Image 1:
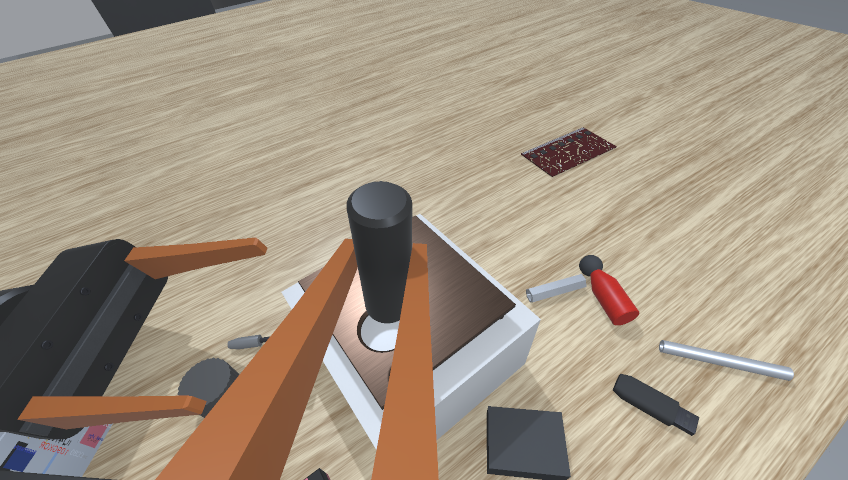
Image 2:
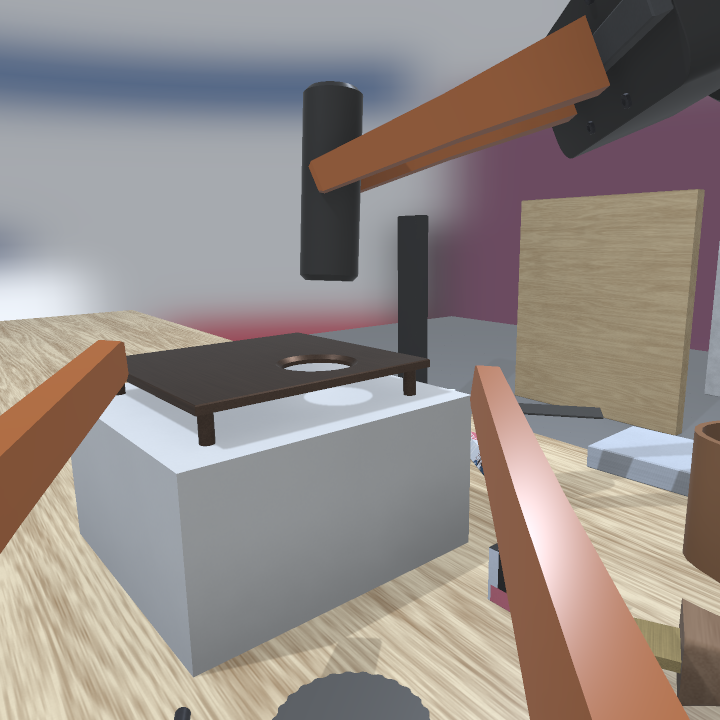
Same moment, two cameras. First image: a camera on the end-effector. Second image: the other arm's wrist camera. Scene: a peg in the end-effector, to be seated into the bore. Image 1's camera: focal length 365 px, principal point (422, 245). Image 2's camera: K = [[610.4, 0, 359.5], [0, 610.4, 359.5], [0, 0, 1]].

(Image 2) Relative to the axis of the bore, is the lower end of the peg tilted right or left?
left
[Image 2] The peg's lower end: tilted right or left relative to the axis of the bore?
left
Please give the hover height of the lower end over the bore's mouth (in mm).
30
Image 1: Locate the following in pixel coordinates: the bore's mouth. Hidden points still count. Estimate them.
(384, 326)
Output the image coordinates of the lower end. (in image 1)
(388, 304)
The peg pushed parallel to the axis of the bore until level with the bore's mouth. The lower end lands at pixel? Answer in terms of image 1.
(395, 334)
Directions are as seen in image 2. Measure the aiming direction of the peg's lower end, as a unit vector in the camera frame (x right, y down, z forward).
[-0.03, 0.99, 0.12]
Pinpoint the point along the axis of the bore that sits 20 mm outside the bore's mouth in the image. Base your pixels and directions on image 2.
(315, 309)
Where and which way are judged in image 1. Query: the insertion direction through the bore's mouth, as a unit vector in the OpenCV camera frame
[0.06, 0.66, 0.75]
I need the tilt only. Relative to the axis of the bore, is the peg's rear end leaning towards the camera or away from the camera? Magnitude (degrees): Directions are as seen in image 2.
4.9 degrees away
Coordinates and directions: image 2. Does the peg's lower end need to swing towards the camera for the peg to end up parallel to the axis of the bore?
no
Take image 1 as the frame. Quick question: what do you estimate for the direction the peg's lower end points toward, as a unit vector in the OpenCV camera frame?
[-0.03, 0.63, 0.78]
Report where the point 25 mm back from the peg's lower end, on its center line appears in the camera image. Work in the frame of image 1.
(385, 275)
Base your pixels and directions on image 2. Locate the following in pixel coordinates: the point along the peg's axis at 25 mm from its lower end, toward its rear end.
(330, 213)
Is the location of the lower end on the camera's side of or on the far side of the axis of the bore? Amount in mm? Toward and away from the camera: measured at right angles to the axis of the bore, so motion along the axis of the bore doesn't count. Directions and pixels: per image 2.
6 mm to the far side
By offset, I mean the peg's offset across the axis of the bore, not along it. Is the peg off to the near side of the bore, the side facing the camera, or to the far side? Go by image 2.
far
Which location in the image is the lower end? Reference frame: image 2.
(328, 280)
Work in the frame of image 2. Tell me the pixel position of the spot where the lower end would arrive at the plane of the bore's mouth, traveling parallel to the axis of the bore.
(331, 358)
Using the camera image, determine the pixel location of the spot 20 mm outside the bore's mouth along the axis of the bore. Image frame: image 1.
(379, 306)
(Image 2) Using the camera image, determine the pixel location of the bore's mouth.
(316, 362)
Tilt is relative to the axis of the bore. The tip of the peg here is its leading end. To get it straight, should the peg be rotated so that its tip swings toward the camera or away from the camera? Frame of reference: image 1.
Toward the camera
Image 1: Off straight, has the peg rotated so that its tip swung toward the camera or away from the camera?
Away from the camera
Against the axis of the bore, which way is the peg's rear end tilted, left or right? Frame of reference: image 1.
right
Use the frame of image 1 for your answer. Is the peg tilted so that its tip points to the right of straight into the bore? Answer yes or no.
no
